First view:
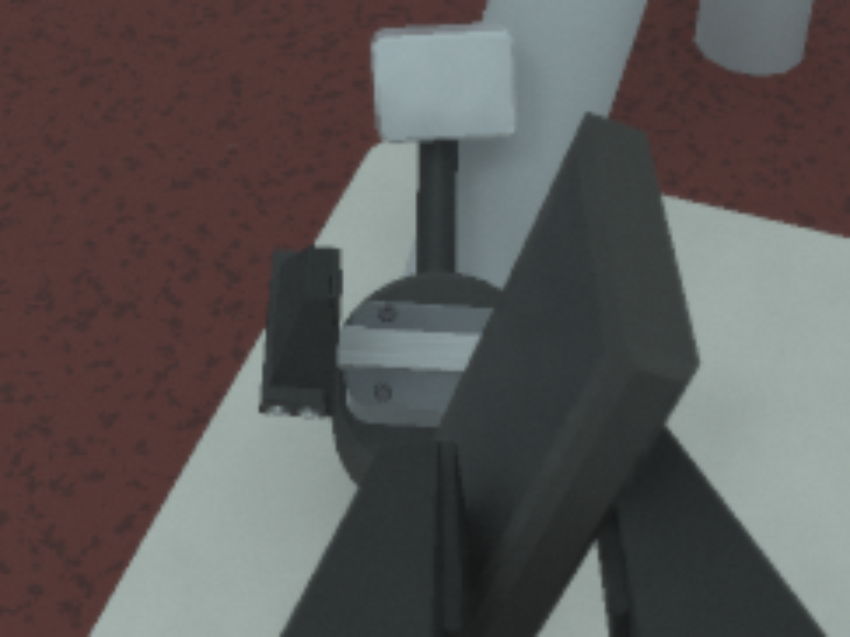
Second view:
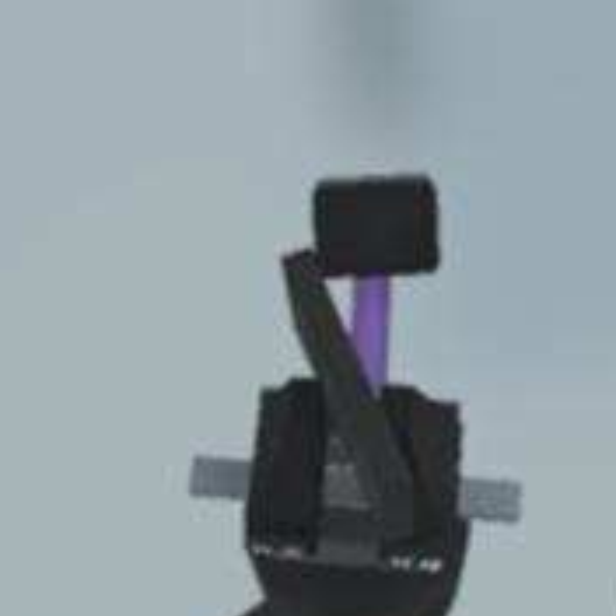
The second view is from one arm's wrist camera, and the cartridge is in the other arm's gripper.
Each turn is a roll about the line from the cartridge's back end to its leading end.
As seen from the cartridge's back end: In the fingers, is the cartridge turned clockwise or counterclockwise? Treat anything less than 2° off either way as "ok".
Clockwise

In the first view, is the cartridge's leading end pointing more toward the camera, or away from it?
Away
